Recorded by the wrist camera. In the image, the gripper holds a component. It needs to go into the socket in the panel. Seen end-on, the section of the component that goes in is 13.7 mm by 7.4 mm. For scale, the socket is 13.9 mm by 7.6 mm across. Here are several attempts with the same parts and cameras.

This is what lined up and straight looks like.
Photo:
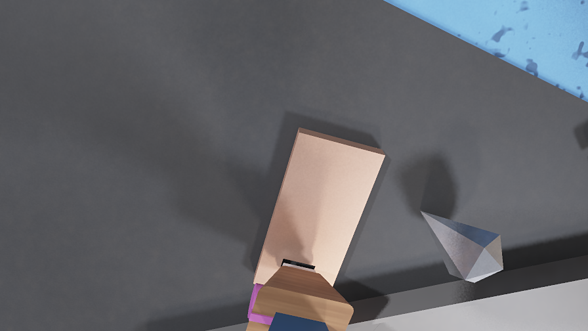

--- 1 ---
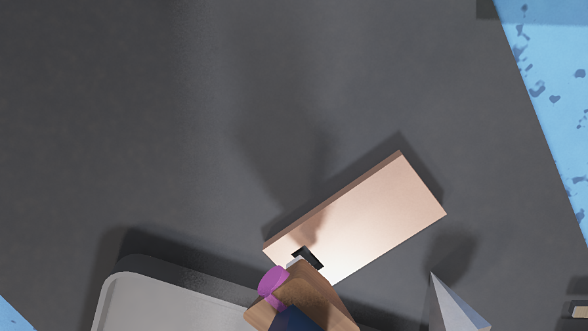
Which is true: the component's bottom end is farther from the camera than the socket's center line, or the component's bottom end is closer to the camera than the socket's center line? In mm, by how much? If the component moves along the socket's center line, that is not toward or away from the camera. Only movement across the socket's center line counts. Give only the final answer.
closer, 1.9 mm
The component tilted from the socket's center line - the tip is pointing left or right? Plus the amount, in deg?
right, 2°
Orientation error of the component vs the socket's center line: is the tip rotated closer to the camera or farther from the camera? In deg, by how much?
closer, 4°
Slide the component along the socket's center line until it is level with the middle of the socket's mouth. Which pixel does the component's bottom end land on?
(304, 256)
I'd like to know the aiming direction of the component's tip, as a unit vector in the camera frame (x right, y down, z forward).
[0.05, -0.45, 0.89]
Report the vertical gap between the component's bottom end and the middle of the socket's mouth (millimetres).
8.4 mm

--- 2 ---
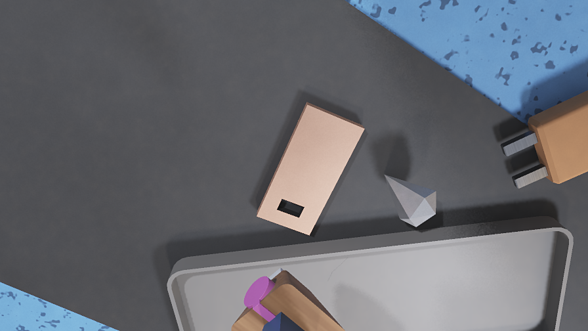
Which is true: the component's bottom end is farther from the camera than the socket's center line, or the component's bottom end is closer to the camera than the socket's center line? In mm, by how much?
closer, 2.4 mm
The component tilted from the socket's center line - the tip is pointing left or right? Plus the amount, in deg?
left, 3°
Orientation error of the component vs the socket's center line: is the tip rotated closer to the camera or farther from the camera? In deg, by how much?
farther, 2°
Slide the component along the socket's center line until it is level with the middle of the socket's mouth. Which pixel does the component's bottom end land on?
(284, 204)
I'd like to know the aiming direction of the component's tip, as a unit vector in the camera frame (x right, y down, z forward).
[-0.08, -0.36, 0.93]
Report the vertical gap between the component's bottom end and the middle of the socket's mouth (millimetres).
67.2 mm

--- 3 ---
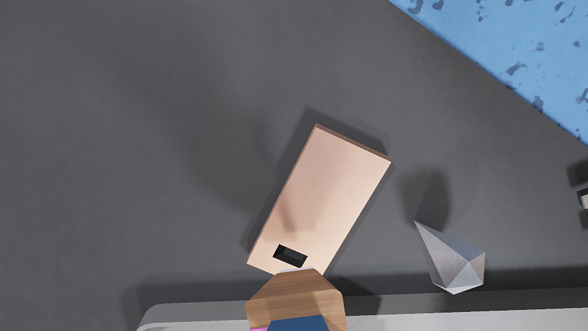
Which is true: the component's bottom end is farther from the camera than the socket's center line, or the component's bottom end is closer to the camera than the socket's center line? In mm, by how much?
farther, 0.2 mm
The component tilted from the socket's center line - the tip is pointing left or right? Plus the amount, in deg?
left, 3°
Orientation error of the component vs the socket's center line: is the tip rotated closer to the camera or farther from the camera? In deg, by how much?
0°
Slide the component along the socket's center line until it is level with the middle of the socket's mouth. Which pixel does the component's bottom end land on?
(299, 257)
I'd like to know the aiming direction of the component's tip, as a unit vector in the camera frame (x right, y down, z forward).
[0.01, -0.38, 0.92]
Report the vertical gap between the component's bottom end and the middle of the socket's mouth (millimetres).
12.2 mm
